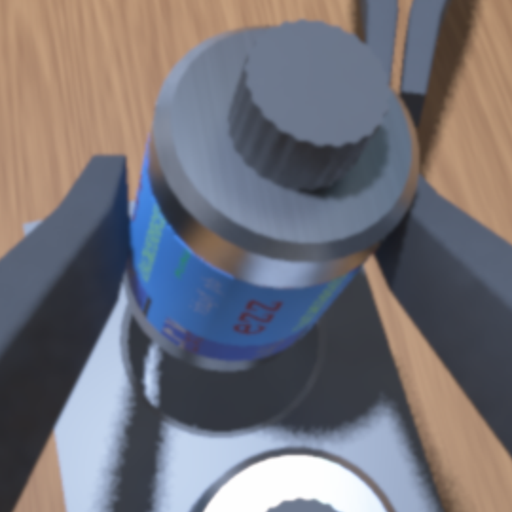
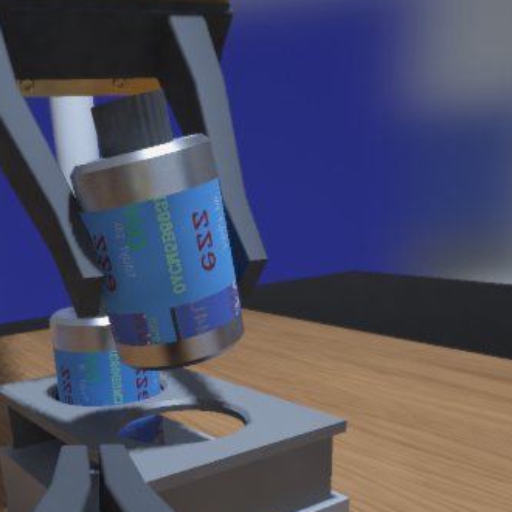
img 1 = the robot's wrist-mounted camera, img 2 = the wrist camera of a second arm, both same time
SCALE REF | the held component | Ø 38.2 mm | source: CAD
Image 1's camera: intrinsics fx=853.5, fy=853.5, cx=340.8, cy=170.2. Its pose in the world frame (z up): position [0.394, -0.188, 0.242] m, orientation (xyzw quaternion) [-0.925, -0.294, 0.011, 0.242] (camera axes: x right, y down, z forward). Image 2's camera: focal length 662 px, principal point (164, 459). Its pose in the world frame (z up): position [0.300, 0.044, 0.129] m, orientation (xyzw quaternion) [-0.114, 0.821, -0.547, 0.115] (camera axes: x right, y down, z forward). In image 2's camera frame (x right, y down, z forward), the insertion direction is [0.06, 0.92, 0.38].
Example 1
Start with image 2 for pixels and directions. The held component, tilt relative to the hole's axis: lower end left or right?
Right

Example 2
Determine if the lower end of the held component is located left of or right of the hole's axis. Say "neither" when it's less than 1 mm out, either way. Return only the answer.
Right

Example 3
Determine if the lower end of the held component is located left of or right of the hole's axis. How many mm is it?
1.6 mm right

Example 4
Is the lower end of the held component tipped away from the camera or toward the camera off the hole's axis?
Away

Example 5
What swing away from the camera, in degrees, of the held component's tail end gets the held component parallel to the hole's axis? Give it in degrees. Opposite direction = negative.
5

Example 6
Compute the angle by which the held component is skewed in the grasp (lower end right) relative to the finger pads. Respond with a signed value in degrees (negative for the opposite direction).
10

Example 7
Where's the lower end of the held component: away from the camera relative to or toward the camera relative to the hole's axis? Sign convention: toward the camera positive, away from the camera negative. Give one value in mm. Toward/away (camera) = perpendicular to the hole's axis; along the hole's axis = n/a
4.0

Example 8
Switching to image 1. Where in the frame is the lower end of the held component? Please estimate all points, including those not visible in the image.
(223, 275)

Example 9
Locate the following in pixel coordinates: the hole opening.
(225, 332)

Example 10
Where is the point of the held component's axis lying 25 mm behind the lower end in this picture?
(250, 220)

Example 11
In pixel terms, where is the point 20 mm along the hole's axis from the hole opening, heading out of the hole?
(225, 302)

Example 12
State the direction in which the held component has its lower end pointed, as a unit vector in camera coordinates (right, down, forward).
[-0.29, 0.47, 0.83]

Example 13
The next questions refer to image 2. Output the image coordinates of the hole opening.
(180, 419)

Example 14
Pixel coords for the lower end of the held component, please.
(182, 348)

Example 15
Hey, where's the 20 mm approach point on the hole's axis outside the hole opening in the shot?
(177, 357)

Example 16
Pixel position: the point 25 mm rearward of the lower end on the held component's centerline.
(163, 265)

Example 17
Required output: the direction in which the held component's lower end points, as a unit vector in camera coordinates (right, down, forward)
[0.22, 0.87, 0.44]

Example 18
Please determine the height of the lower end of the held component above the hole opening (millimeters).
23.7

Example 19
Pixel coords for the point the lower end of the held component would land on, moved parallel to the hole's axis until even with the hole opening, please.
(186, 423)

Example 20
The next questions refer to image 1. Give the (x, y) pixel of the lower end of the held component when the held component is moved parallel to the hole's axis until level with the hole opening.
(223, 313)

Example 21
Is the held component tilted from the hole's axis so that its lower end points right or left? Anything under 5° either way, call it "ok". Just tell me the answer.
Left

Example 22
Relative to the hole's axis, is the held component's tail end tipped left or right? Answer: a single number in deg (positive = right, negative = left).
10
